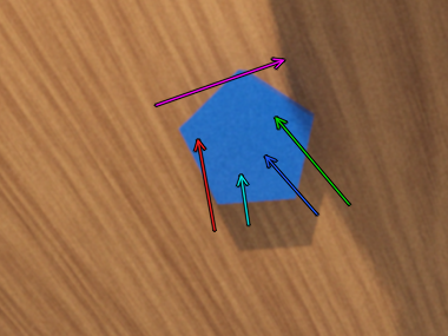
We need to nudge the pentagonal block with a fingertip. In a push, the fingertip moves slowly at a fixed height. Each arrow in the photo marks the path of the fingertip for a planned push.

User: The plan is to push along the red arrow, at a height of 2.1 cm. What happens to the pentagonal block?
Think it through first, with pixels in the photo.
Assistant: The push goes from (214, 230) to (198, 140).
In the photo, it goes mostly up.
The center of mass is at (252, 142).
The push's line passes left of the center of mass.
Pushing up, left of the center of mass, turns it clockwise.
Answer: It slides, and turns clockwise by about 40° (seen from above).
